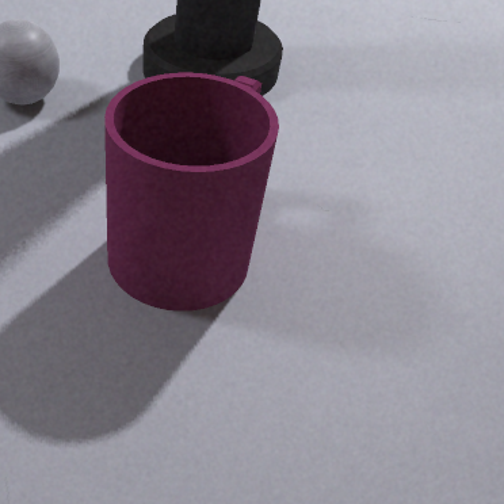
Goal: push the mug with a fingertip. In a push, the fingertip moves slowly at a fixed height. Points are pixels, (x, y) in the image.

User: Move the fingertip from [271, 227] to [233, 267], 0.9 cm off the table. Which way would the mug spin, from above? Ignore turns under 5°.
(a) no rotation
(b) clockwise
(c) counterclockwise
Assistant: b
